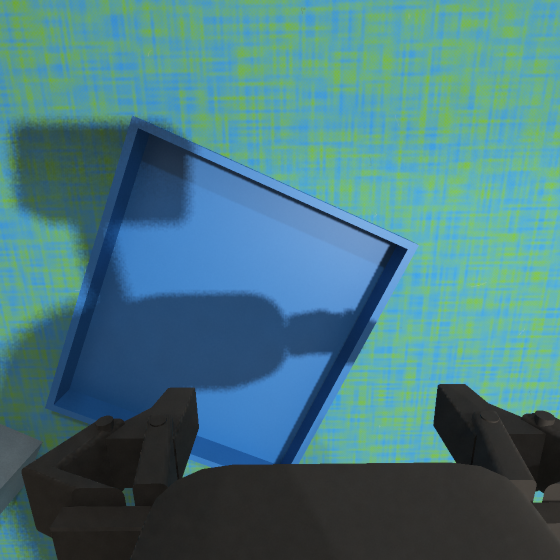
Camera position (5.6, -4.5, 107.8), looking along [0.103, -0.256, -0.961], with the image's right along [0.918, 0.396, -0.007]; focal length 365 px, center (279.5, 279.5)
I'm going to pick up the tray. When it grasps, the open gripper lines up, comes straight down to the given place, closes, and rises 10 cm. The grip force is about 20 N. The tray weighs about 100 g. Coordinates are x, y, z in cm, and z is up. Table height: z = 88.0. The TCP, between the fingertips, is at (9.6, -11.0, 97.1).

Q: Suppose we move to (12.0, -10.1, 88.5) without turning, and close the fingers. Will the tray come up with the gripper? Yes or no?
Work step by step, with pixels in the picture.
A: Open fingertips: (276, 318) and (419, 316)
Their height above the table: 0.5 cm
Way in: clear.
The fingers overlap it by 1.4 cm from their tips.
Width at the pads: 1.1 cm
Once gripped, the pads press on it head-on.
Weight: about 100 g
Center of mass: (223, 322), 8.0 cm horizontally from the middle of where it's gripped
The pads can hold that.
Answer: Yes

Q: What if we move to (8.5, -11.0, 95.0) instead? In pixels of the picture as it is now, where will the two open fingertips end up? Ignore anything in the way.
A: (181, 366) and (388, 364)

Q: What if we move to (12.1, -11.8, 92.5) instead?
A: (262, 381) and (434, 379)

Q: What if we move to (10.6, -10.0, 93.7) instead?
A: (244, 348) and (435, 346)

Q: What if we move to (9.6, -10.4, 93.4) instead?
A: (220, 346) and (408, 343)

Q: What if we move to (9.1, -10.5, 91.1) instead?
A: (216, 323) and (381, 320)

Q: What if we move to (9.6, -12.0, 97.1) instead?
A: (187, 432) and (420, 429)

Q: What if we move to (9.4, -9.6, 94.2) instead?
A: (218, 336) and (418, 333)

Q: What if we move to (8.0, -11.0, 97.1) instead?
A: (151, 392) and (392, 388)
